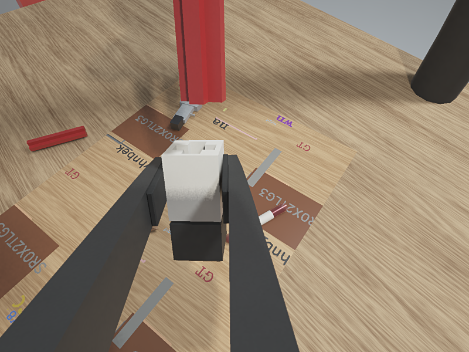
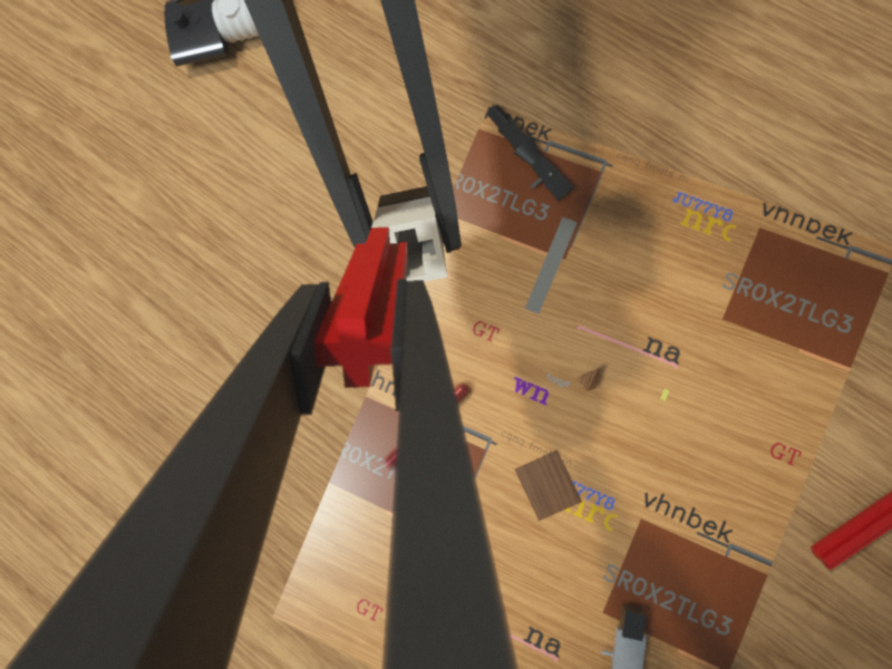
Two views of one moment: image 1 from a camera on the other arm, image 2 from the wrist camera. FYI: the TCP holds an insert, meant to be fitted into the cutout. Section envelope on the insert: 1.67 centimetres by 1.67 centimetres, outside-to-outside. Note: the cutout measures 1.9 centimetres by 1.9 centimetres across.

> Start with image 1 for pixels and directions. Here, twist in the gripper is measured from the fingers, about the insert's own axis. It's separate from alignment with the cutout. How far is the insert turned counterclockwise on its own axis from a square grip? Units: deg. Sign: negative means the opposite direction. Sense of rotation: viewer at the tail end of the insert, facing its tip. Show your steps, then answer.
Across its tip, its midline runs from [183, 99] to [224, 101]
Square in the fingers, that would run from [183, 99] to [224, 101]
So it's rolled about 0°
Answer: 0
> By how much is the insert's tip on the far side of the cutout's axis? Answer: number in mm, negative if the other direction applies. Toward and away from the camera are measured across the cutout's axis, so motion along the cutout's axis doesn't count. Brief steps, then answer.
Image 1: tip at [203, 100], cutout at [194, 147]
Image 2: tip at [382, 251], cutout at [410, 254]
Let g be the gap along the axis, d the offset away from image 1's camera, and s the offset to the right in image 1
s ≈ 5.0 mm
In image 1 it looks 18.1 mm out along the axis: 0.96 g + 0.28 d - 0.01 s = 18.1
In image 2 it looks -0.3 mm out along the axis: 0.33 g + 0.85 d + 0.41 s = -0.3
Solving: g = 22.2 mm, d = -11.4 mm
Answer: -11.4
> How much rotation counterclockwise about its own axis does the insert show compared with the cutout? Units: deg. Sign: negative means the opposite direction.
-10
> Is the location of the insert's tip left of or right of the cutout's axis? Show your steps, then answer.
Tip at [203, 100], cutout at [194, 147]
Gap along the axis ≈ 22.1 mm
Pushed straight in, it lands at [206, 154]
Its miss has a component of 11.4 px right
Scale that way ≈ 2.3 px/mm
Offset = 11.4 / 2.3 = 5.0 mm
Answer: right
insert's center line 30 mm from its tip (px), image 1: [199, 14]
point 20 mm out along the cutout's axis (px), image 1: [191, 102]
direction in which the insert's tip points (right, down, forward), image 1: [0.01, 0.91, 0.41]
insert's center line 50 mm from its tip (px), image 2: [366, 308]
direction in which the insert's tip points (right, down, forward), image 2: [-0.02, -0.42, 0.91]
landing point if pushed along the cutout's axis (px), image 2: [385, 232]
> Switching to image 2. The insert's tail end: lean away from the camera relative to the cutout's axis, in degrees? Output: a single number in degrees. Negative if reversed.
-2
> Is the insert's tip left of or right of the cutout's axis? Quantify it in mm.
left, 9.8 mm
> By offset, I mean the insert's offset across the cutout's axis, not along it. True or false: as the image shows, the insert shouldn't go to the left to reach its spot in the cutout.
True
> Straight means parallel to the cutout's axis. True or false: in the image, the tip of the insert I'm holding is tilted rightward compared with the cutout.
True
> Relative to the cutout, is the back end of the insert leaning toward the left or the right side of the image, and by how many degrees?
Toward the left side, 2 degrees
